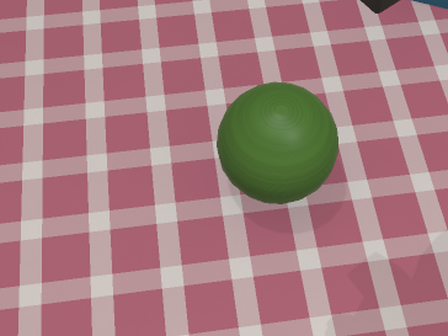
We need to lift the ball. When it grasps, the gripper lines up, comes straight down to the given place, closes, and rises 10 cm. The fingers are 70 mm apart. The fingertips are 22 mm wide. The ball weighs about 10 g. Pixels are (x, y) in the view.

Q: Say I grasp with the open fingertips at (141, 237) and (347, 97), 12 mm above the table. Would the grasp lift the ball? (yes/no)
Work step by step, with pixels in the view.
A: Way in: clear.
The fingers overlap it by 20 mm from their tips.
Width at the pads: 32 mm
Once gripped, the pads press on it head-on.
Weight: about 10 g
Center of mass: (277, 143), 1 mm horizontally from the middle of where it's gripped
The pads can hold that.
Answer: yes
